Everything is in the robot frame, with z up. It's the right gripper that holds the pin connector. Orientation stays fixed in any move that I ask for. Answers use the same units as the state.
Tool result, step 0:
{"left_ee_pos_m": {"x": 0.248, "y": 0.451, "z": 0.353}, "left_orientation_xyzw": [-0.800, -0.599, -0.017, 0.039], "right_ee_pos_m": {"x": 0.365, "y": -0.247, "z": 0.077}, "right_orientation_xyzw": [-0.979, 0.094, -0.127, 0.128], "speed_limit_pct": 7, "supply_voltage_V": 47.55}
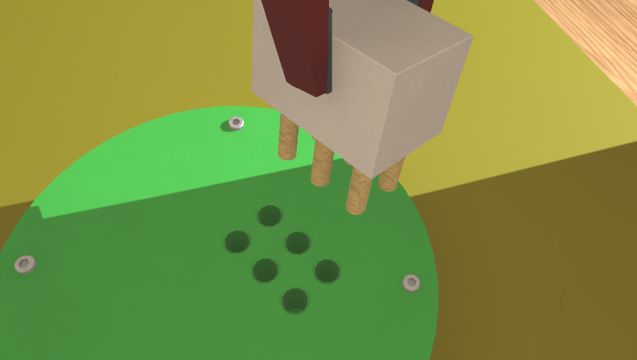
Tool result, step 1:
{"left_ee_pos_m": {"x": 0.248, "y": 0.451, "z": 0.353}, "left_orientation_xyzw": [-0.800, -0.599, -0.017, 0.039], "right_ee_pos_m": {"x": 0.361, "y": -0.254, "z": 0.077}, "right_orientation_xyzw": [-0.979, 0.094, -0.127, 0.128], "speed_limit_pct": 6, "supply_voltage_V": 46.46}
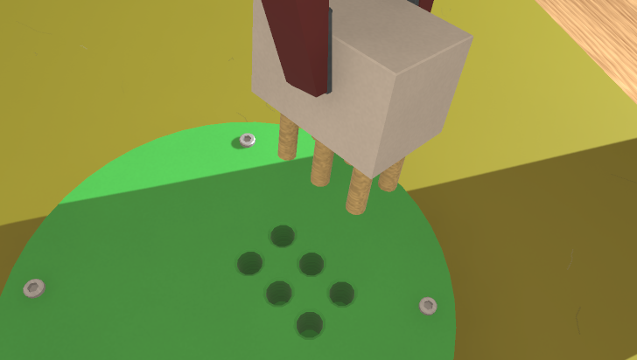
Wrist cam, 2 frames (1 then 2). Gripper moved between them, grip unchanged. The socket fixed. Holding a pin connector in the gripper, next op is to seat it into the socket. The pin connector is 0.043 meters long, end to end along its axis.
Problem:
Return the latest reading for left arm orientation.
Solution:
[-0.800, -0.599, -0.017, 0.039]
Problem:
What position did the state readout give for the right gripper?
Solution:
{"x": 0.361, "y": -0.254, "z": 0.077}
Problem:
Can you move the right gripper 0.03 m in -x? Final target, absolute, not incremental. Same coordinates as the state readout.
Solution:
{"x": 0.331, "y": -0.254, "z": 0.077}
